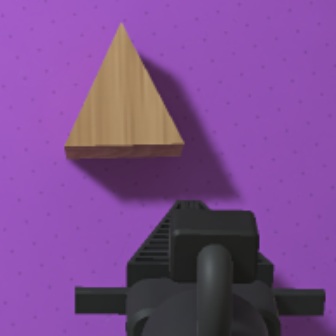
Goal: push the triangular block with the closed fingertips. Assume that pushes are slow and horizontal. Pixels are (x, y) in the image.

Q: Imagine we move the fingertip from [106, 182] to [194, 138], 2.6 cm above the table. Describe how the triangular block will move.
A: It slides, and turns counterclockwise by about 15° (seen from above).
